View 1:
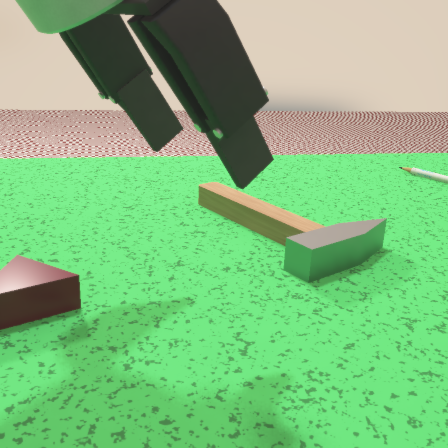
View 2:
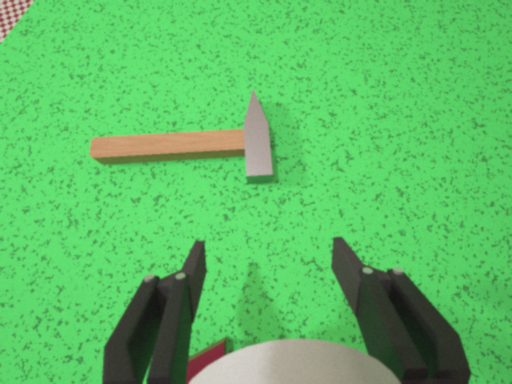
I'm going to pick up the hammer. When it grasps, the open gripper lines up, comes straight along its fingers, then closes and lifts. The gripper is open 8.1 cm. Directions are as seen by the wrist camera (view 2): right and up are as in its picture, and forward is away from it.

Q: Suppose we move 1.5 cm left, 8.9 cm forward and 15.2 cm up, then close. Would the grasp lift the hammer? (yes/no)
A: no
